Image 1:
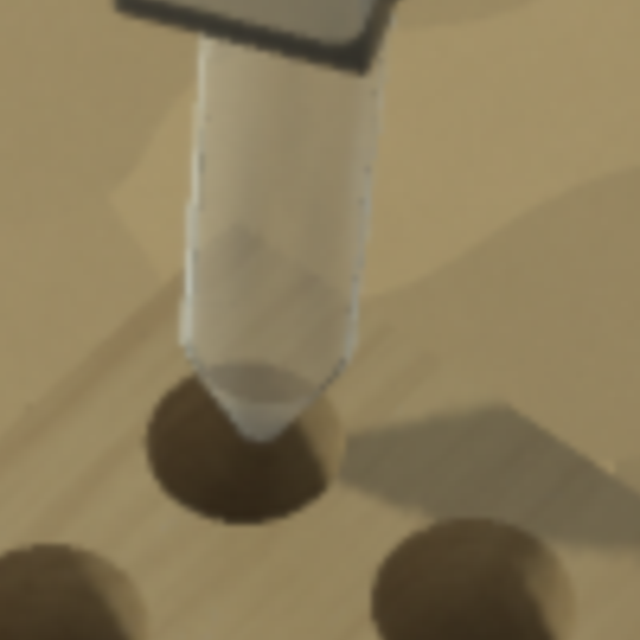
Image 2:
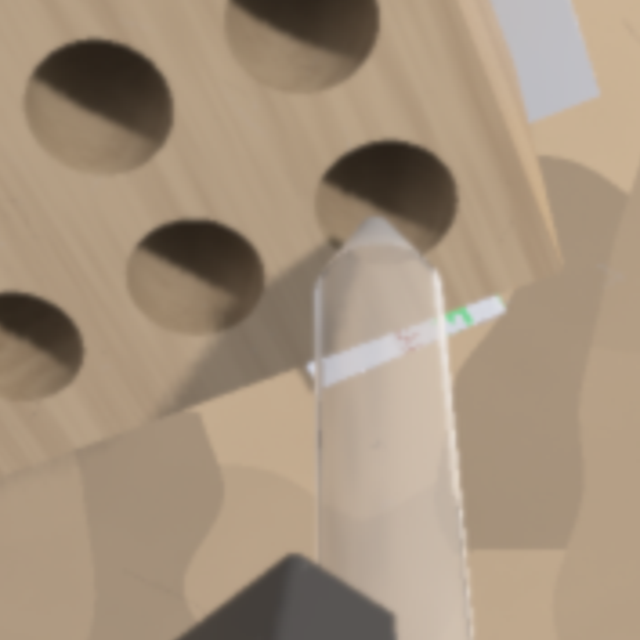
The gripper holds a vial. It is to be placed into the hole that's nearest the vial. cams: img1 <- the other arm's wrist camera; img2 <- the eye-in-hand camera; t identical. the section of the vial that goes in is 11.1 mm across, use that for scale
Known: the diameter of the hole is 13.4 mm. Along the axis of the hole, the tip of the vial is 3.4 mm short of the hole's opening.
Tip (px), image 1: [259, 423]
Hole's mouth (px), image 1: [244, 442]
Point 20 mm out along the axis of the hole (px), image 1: [243, 261]
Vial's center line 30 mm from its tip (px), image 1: [286, 137]
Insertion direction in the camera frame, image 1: [0.05, 0.58, 0.81]
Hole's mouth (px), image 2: [386, 204]
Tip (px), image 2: [374, 229]
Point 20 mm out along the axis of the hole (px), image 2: [399, 329]
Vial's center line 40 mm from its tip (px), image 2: [390, 538]
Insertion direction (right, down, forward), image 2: [0.00, -0.68, 0.73]
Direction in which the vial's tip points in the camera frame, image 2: [0.02, -0.72, 0.70]
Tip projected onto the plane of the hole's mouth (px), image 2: [372, 209]
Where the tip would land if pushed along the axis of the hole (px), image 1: [260, 452]
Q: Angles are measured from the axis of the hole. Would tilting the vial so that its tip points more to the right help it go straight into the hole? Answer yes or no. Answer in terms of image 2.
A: no
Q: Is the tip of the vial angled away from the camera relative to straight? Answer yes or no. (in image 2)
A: no
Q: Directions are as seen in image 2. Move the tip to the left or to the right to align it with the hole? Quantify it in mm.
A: Right, 1.3 mm
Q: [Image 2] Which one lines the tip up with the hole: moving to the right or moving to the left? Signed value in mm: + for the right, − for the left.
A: +1.3
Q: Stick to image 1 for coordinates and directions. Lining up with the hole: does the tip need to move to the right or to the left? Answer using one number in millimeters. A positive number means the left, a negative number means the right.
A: +1.0
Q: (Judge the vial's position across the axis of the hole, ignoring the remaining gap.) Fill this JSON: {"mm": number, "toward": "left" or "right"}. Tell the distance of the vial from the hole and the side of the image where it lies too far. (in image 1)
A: {"mm": 1.0, "toward": "right"}
